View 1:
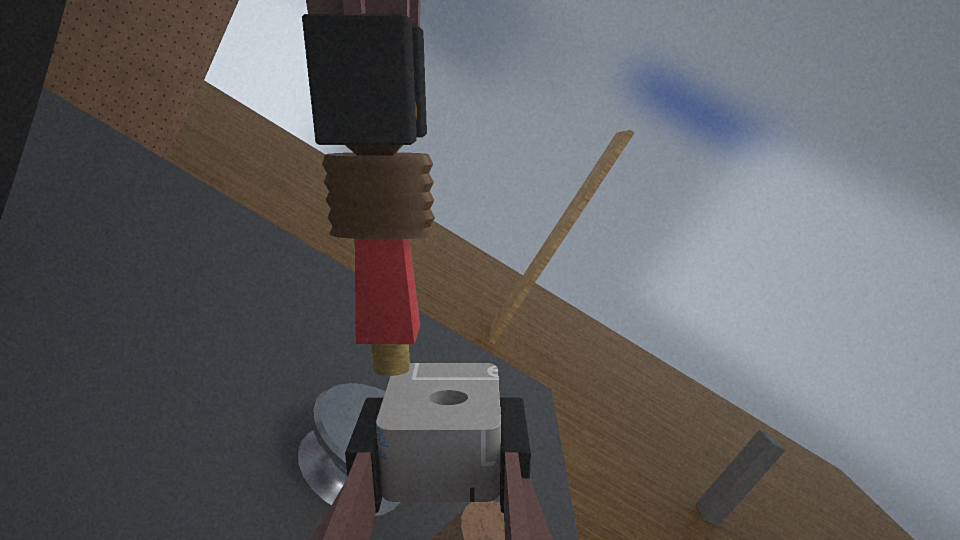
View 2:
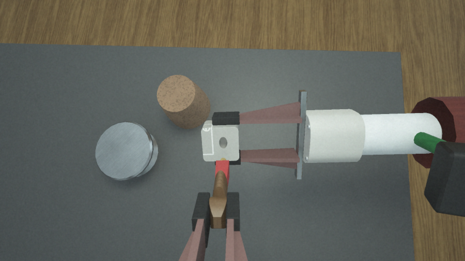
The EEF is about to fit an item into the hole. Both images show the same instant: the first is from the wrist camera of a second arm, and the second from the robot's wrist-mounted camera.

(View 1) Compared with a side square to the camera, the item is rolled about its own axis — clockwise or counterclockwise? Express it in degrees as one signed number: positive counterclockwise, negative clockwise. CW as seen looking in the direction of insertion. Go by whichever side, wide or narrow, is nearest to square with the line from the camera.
-13
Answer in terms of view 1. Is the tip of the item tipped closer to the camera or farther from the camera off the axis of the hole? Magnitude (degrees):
0°
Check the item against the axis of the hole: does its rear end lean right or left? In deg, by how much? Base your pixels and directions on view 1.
0°
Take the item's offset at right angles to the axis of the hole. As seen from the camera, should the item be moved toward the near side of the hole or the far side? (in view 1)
near
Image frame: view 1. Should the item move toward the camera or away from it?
toward
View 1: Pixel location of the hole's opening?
(448, 397)
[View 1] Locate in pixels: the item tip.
(391, 369)
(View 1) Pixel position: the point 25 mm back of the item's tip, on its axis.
(386, 296)
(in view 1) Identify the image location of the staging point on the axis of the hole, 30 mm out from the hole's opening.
(446, 311)
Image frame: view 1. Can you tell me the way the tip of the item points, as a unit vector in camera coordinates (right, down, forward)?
[0.00, 0.94, 0.34]
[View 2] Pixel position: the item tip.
(223, 162)
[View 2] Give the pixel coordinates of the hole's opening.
(223, 142)
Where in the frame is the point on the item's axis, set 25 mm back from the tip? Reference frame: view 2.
(222, 175)
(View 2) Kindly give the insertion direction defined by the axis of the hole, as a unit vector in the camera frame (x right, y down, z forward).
[0.01, -0.32, 0.95]
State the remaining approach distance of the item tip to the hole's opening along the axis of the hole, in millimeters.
9.9 mm
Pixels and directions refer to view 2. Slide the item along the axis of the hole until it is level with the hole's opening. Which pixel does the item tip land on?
(223, 158)
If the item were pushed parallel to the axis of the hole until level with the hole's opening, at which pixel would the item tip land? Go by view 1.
(393, 396)
